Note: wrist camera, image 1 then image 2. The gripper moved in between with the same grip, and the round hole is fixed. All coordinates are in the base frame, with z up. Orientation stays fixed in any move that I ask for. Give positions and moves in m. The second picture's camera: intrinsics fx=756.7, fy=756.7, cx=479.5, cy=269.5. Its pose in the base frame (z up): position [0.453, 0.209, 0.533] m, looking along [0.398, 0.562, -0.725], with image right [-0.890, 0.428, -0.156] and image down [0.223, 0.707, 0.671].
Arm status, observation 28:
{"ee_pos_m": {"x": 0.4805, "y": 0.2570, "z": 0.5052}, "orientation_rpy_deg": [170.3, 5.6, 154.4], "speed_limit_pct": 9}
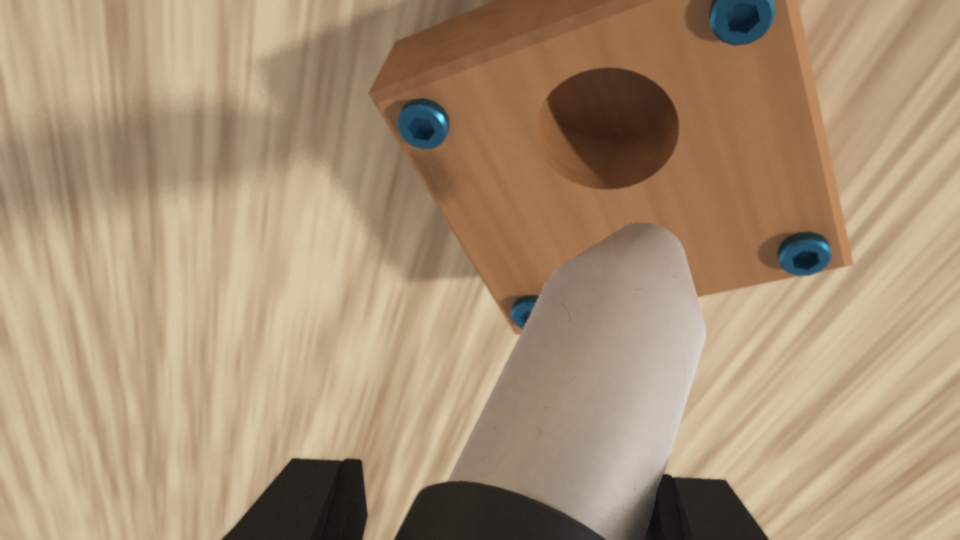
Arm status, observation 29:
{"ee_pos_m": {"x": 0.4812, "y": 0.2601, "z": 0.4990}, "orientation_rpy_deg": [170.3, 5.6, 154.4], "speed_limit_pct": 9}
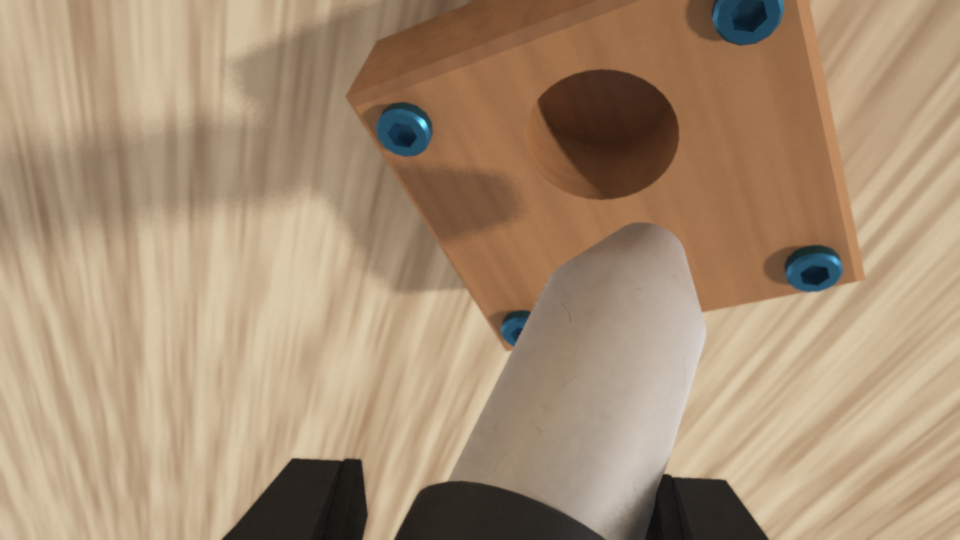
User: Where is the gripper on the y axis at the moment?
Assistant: 0.2601 m

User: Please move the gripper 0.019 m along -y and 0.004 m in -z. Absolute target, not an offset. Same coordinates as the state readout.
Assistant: {"x": 0.4812, "y": 0.2411, "z": 0.4950}

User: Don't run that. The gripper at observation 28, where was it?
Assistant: {"x": 0.4805, "y": 0.2570, "z": 0.5052}

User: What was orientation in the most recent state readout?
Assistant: [170.3, 5.6, 154.4]
